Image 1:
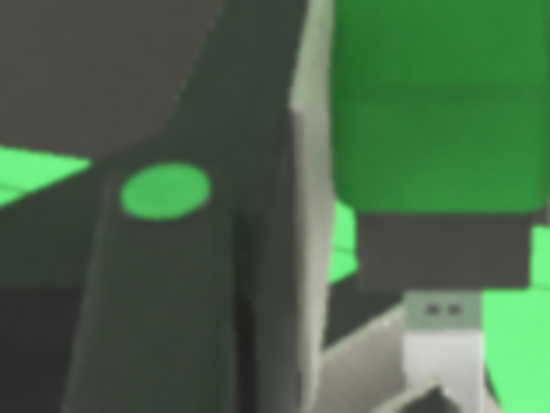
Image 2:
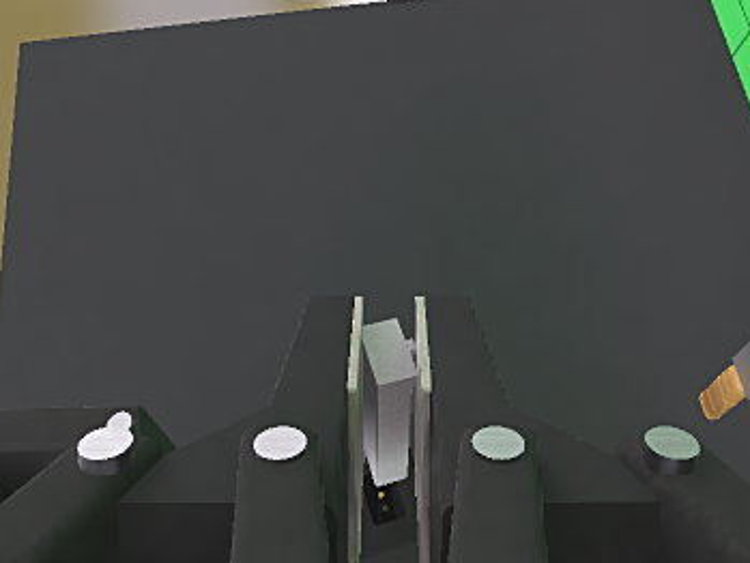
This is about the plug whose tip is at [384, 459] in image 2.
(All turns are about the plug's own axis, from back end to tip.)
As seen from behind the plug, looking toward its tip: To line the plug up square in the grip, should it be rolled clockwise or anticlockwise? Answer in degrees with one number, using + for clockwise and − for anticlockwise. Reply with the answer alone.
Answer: 17.4
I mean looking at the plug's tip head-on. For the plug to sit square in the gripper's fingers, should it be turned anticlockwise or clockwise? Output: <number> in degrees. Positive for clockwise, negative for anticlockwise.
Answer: -17.4
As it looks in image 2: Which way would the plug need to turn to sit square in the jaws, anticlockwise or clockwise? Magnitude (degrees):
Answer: Clockwise, 17.4°
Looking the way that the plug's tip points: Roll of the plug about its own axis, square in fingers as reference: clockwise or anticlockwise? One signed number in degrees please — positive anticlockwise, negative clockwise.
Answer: 17.4
